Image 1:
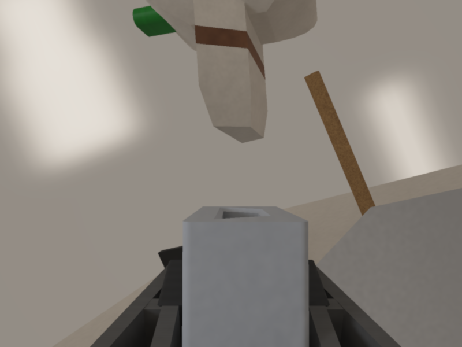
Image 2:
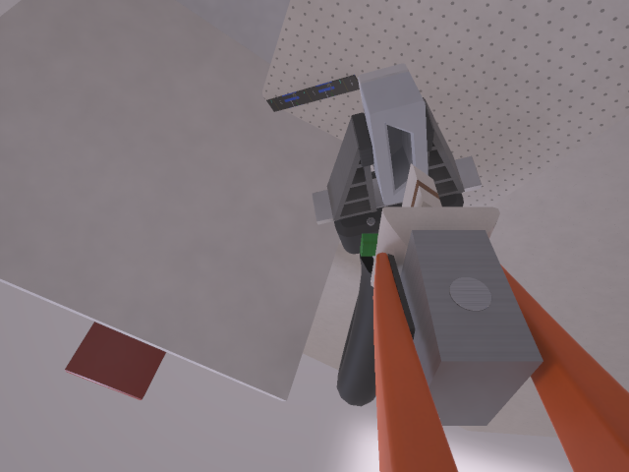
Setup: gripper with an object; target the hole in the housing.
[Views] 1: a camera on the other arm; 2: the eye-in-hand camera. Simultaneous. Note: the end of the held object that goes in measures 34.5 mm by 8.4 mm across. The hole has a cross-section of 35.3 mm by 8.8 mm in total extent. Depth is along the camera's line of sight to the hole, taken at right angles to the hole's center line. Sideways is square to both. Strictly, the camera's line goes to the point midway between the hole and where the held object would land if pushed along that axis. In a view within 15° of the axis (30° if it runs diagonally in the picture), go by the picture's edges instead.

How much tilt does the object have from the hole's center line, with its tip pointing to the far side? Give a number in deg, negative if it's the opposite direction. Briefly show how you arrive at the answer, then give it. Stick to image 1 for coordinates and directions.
If it were straight, the object would be seen about 97° from end-on
It's seen about 99° from end-on
Its tail end leans 99 - 97 = 2° to the far side, so its tip points to the near side
Answer: -2
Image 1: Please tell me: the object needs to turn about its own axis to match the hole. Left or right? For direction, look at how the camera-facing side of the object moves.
Right
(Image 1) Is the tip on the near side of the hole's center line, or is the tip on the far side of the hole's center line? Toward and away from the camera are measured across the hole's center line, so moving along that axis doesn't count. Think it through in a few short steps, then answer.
Image 1: tip at (243, 134), hole at (241, 211)
Image 2: tip at (413, 190), hole at (402, 158)
Let g be the gap along the axis, d the offset away from image 1's camera, and s the offset to the right in image 1
s ≈ 0.4 mm
In image 1 it looks 16.9 mm out along the axis: 1.0 g + 0.06 d = 16.9
In image 2 it looks 13.1 mm out along the axis: 0.64 g - 0.75 d + 0.17 s = 13.1
Solving: g = 17.1 mm, d = -2.8 mm
Answer: Near side
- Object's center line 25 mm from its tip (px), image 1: (235, 24)
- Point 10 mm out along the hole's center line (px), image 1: (241, 167)
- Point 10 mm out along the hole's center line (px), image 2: (407, 174)
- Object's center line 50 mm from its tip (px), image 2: (440, 294)
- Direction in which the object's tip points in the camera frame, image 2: [0.00, -0.72, 0.69]
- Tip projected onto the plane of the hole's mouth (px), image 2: (403, 163)
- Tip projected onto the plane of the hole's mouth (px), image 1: (243, 212)
